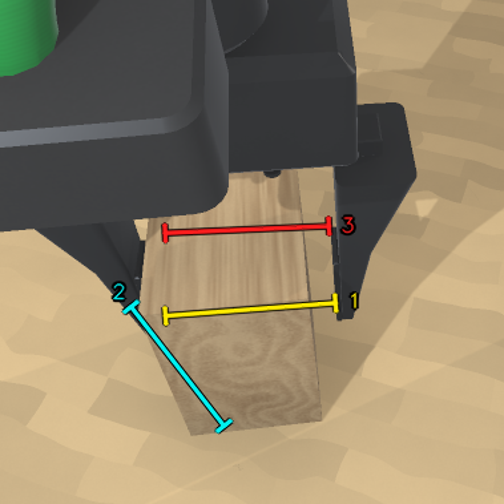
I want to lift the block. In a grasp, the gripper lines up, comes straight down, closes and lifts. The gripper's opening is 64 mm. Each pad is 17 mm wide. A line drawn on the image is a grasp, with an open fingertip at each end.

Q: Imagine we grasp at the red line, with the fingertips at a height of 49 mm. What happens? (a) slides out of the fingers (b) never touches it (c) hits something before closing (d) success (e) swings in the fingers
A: d
